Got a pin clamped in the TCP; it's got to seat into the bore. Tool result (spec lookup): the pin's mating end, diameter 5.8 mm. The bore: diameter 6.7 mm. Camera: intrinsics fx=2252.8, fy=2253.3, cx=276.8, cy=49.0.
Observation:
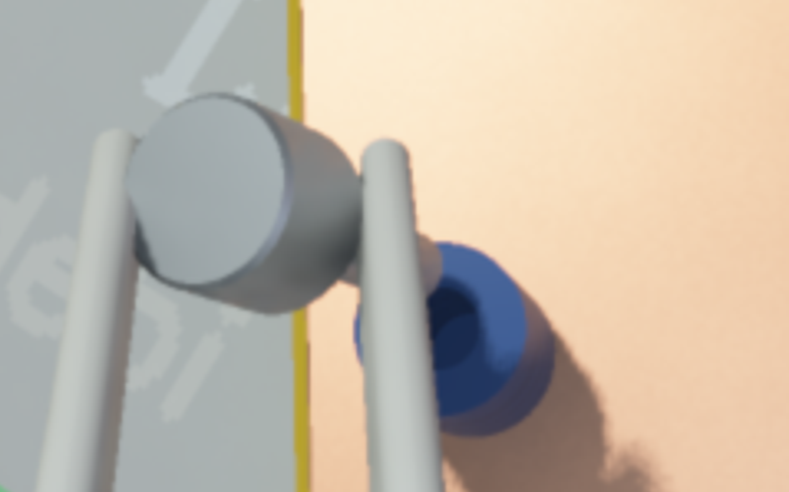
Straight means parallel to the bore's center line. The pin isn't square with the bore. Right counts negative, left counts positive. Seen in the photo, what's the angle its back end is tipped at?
13.3°
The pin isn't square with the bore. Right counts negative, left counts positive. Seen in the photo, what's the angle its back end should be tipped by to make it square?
-13.3°
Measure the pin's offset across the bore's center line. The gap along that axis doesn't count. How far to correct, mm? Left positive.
-1.1 mm
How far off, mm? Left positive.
1.1 mm
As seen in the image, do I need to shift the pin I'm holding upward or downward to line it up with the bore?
downward
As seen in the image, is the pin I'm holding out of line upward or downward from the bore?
upward
